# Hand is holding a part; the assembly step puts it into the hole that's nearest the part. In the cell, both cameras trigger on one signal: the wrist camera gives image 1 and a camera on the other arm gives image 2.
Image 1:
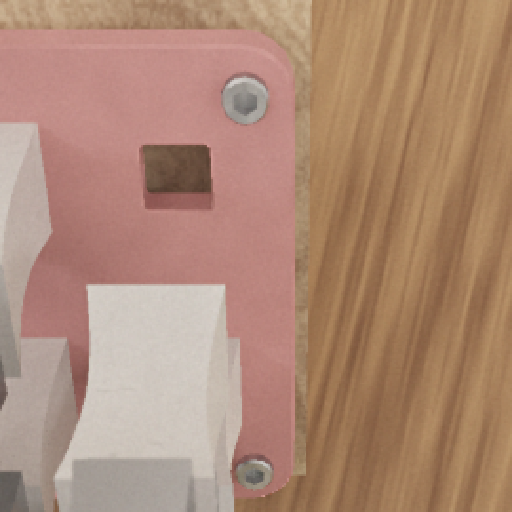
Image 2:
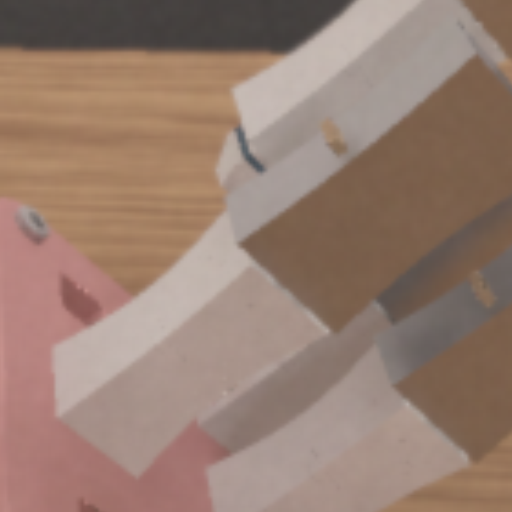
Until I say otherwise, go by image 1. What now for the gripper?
It's lined up and straight, so slide it straight in.
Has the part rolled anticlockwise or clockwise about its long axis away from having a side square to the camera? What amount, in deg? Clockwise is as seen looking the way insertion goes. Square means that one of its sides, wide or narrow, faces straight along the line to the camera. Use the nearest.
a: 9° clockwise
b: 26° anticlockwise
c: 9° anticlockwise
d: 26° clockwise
c
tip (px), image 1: (165, 301)
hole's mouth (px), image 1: (176, 179)
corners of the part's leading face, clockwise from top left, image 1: (144, 284), (183, 284), (185, 317), (147, 317)
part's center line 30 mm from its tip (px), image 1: (146, 490)
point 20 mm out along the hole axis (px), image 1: (166, 274)
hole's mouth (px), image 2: (83, 306)
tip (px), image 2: (228, 186)
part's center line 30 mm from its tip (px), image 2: (417, 31)
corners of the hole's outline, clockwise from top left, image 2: (59, 270), (102, 305), (106, 341), (62, 306)
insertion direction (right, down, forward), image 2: [-0.75, 0.59, 0.29]
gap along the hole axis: 25.1 mm
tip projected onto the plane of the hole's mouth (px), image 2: (82, 304)
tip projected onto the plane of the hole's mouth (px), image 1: (177, 178)
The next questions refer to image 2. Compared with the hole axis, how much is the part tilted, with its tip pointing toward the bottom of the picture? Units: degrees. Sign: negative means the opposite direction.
0
